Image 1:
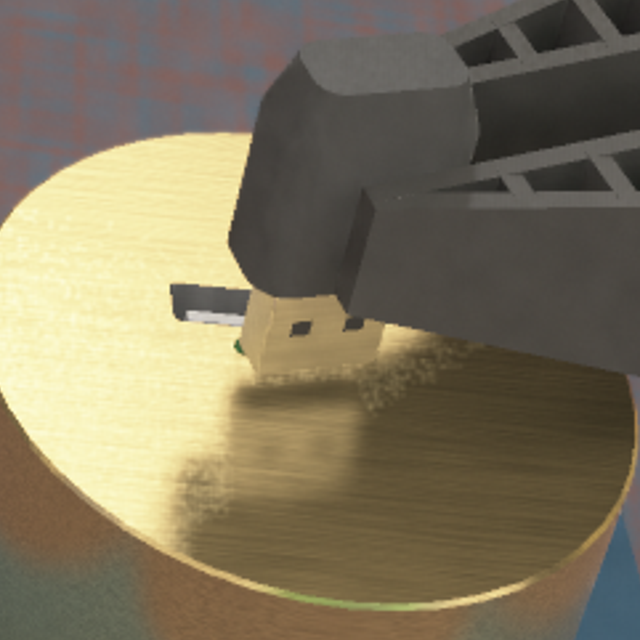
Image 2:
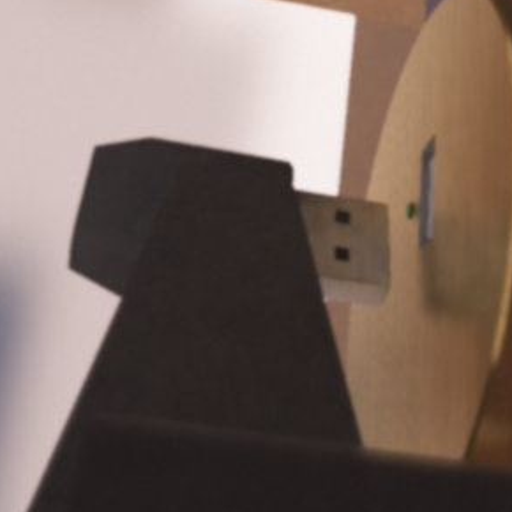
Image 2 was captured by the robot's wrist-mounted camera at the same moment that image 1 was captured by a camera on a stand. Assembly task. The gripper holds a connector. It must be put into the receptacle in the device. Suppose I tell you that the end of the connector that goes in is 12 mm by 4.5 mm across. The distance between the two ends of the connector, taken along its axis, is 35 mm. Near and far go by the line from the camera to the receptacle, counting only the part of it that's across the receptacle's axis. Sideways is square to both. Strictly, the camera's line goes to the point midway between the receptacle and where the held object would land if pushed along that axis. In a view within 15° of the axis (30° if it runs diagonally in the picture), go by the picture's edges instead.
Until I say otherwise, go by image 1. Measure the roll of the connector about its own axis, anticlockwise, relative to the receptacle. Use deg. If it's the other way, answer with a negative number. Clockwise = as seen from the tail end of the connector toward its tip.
15
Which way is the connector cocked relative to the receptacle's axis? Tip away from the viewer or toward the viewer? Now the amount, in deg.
0 deg
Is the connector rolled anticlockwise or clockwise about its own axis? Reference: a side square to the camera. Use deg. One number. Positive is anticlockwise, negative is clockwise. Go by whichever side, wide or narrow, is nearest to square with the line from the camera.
33
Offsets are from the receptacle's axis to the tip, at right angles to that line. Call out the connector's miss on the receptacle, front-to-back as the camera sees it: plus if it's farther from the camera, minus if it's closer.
-6.1 mm
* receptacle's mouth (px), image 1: (237, 307)
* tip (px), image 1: (306, 353)
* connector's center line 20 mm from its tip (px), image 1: (349, 192)
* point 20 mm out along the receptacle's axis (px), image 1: (277, 150)
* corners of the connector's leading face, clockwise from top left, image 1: (237, 341), (355, 329), (375, 364), (255, 376)
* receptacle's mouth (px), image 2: (426, 192)
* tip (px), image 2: (385, 254)
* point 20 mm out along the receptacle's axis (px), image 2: (252, 162)
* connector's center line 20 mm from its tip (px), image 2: (215, 227)
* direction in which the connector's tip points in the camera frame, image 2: [0.97, 0.18, 0.14]
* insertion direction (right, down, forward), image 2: [0.97, 0.18, 0.14]
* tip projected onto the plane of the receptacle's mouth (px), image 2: (405, 257)
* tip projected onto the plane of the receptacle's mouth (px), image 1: (301, 371)
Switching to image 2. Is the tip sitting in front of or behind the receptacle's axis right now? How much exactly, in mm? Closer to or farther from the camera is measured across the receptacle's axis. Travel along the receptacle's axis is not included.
5.1 mm behind
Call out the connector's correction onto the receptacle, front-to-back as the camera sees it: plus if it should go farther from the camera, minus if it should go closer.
-5.1 mm
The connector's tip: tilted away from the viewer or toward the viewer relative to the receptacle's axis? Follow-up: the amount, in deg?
0 deg
